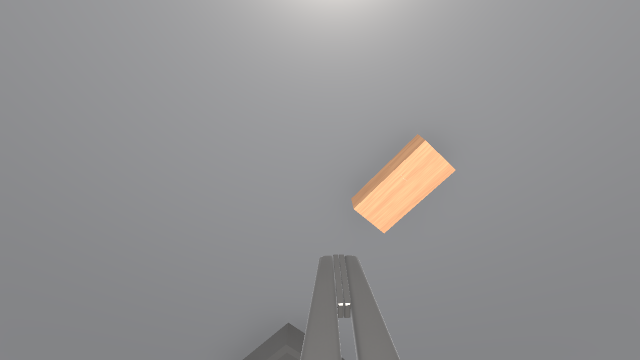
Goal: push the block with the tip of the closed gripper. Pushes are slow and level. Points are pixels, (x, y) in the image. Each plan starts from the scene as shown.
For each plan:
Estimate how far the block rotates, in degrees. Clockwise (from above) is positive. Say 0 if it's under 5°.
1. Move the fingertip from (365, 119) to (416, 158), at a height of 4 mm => 24
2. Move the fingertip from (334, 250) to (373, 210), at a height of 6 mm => 0
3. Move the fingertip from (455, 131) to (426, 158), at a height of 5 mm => 0
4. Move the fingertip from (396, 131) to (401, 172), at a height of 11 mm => 21
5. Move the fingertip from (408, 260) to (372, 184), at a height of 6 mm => 49
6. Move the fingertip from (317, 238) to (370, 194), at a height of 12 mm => 8
